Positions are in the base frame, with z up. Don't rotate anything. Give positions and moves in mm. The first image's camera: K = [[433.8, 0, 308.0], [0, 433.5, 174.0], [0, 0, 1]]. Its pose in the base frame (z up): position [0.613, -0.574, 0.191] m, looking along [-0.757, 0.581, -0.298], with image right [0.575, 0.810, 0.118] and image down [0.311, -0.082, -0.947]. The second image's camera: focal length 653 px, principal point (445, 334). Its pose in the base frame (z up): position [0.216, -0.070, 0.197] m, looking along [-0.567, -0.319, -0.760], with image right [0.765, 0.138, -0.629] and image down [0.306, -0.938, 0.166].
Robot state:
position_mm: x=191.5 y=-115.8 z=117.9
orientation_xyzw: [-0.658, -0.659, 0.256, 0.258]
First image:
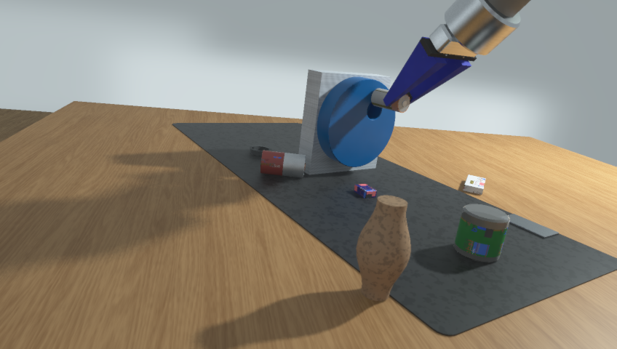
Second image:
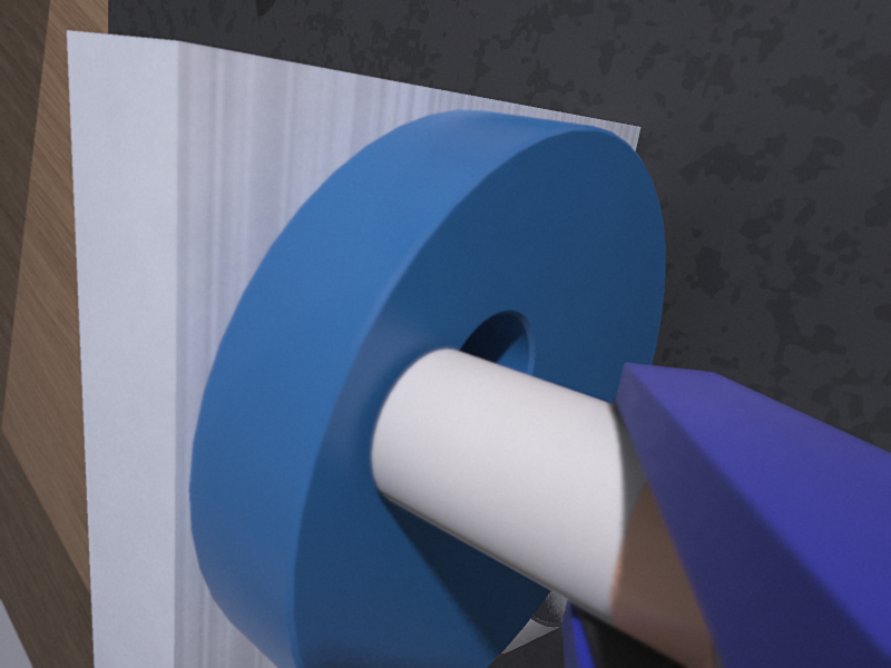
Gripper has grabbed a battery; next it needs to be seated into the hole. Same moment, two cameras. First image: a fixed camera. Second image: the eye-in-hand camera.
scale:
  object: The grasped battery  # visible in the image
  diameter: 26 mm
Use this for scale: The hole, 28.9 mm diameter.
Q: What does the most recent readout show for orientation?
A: [-0.658, -0.659, 0.256, 0.258]
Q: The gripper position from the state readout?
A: x=191.5 y=-115.8 z=117.9
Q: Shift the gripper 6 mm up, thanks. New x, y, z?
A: x=191.5 y=-115.8 z=123.9
